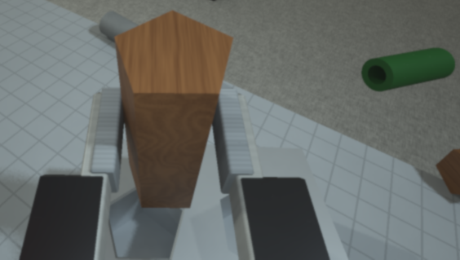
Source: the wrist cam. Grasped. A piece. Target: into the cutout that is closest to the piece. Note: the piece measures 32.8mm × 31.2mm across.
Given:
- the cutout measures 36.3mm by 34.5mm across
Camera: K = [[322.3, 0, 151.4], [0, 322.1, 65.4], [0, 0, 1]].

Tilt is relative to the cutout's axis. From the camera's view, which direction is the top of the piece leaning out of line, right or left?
Left
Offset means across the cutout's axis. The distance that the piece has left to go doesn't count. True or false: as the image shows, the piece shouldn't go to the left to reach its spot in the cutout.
False
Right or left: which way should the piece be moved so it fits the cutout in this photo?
left
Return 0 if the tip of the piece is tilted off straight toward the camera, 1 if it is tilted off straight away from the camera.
1
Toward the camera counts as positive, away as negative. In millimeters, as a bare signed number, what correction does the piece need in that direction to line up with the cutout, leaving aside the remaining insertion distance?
11.2
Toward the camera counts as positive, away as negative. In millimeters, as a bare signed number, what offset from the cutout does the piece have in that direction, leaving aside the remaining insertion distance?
-11.2
